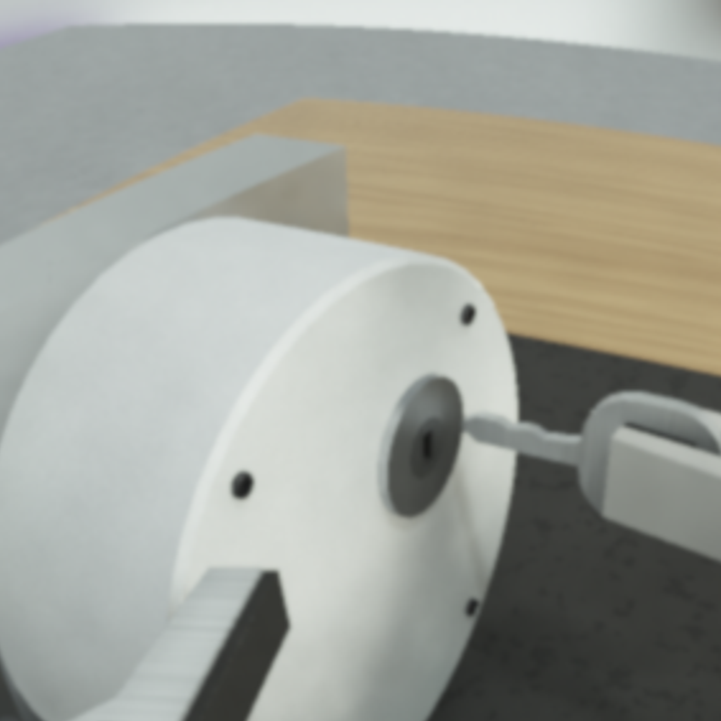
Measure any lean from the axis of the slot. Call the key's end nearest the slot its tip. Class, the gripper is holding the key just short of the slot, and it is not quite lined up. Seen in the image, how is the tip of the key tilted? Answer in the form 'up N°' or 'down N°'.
down 3°

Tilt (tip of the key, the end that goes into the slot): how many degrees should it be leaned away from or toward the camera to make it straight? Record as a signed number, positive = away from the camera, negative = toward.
6°

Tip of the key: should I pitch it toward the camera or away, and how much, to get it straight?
Away, 6°

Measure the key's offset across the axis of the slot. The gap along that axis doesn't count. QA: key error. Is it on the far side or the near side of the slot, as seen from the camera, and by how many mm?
Far side, 7.9 mm

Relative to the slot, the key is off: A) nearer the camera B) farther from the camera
B

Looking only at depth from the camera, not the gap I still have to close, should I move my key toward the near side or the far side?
Toward the near side.

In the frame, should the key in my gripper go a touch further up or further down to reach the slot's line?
down

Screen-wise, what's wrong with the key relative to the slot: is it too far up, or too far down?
It's too far up on the screen.
